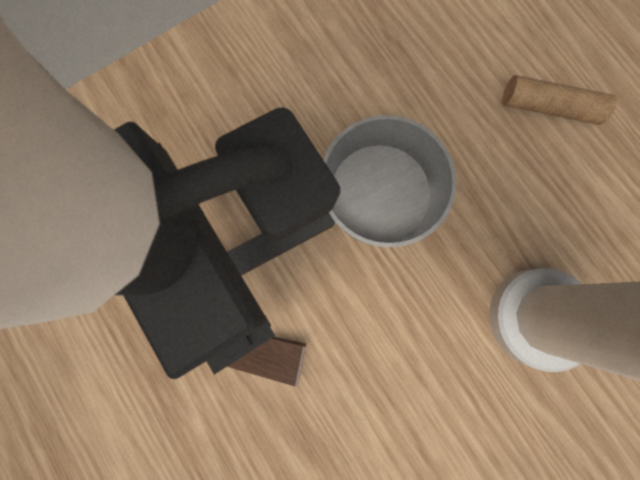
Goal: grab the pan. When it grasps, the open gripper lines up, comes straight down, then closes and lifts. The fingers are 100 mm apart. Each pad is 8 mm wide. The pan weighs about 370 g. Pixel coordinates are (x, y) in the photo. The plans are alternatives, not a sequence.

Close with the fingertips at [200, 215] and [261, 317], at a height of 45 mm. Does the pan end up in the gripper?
No.

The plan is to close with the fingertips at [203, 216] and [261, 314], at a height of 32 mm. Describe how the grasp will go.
It swings in the fingers, since they grip too far from its center of mass.
